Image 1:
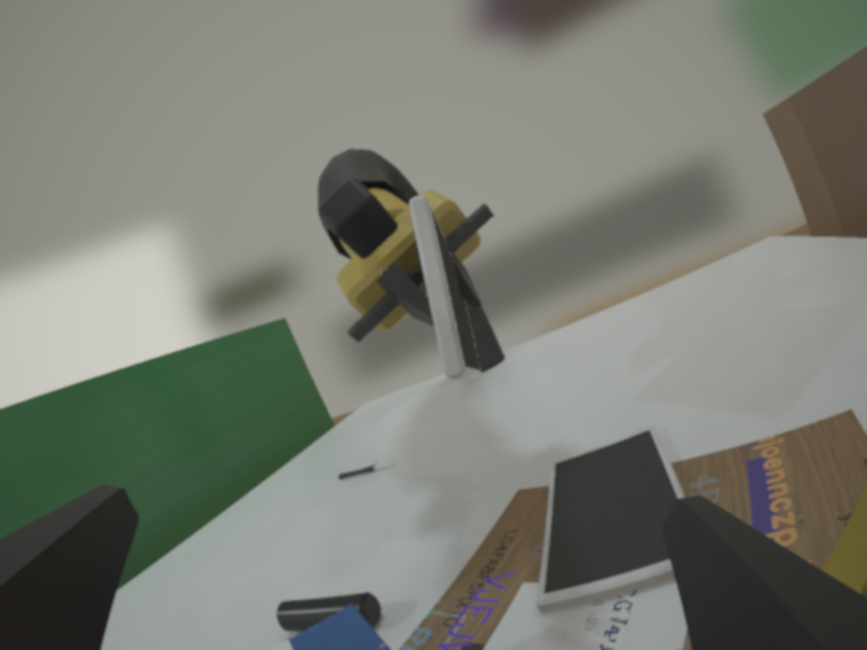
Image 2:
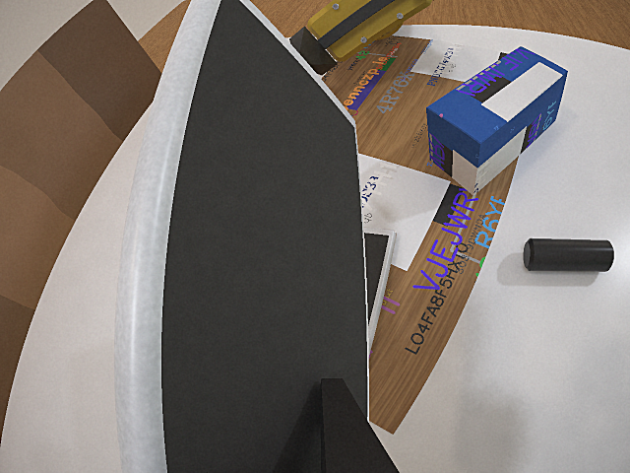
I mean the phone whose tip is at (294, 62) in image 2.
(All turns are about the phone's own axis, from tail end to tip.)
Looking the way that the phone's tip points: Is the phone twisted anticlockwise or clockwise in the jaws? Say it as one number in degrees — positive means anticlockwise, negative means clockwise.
31

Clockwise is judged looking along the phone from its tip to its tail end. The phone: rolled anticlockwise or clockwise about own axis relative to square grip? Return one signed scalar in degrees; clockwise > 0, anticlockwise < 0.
31
